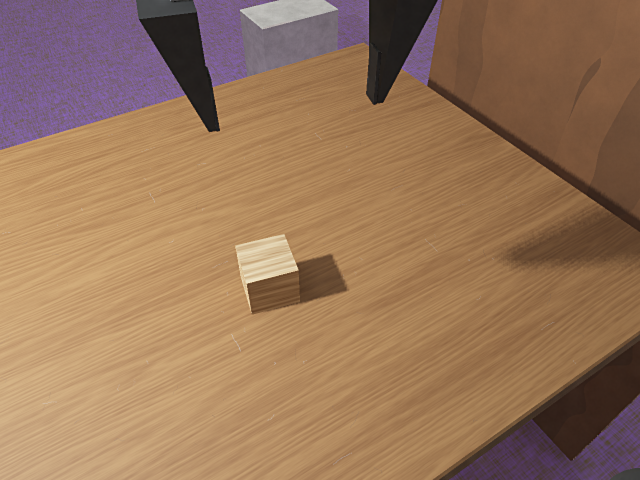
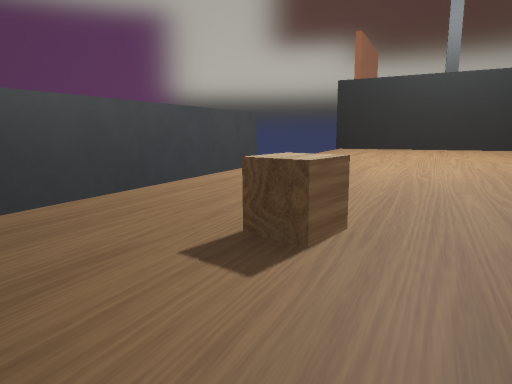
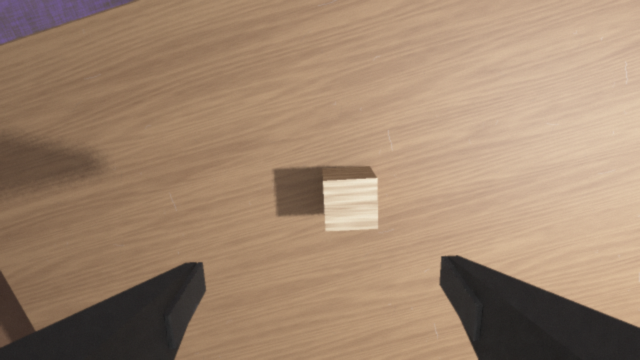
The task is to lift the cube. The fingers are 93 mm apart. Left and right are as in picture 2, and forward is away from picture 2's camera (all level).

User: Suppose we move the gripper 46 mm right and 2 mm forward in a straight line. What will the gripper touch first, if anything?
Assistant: Nothing
